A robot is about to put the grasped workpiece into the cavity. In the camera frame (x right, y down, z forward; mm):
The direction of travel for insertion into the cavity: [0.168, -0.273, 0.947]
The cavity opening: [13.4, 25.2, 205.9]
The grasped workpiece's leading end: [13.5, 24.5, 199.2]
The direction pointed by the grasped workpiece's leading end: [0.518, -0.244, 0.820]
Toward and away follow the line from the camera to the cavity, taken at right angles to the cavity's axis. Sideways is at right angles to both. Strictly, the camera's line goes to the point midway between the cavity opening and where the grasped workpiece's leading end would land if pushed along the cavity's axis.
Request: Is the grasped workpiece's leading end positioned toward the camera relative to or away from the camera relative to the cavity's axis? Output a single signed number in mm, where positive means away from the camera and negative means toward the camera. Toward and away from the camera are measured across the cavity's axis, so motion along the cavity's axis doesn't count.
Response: -3
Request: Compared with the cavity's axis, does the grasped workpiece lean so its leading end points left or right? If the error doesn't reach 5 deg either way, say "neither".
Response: Right
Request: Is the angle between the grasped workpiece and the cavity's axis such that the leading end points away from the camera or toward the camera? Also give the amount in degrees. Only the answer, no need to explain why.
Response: Toward, 5 deg
